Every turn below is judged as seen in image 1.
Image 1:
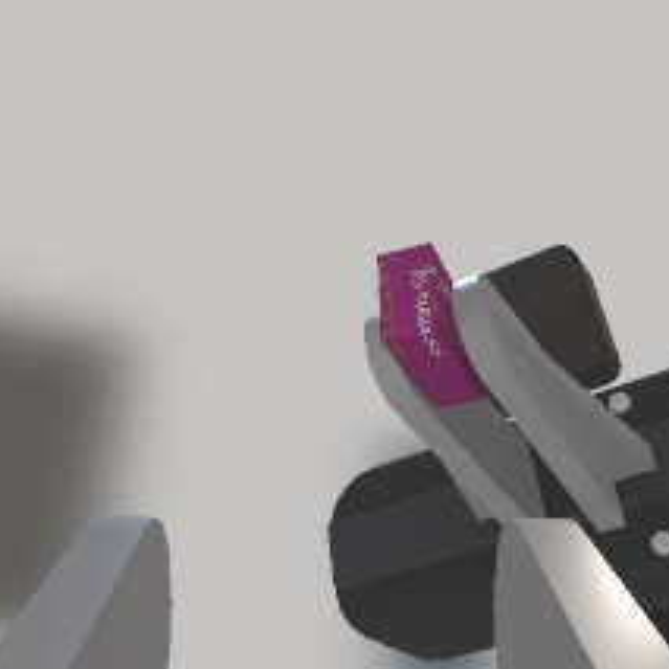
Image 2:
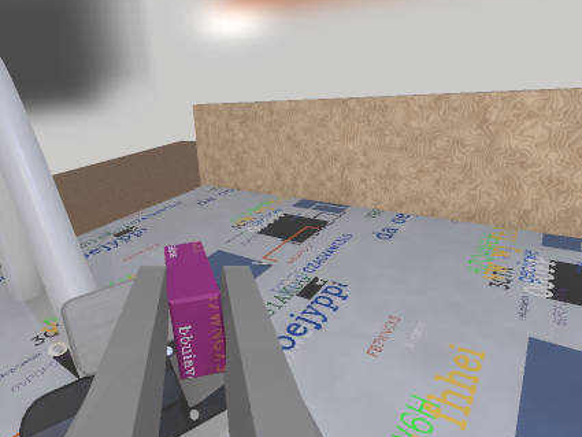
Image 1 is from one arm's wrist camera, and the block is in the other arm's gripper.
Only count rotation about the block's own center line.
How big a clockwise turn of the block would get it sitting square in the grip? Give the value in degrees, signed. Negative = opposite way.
-7
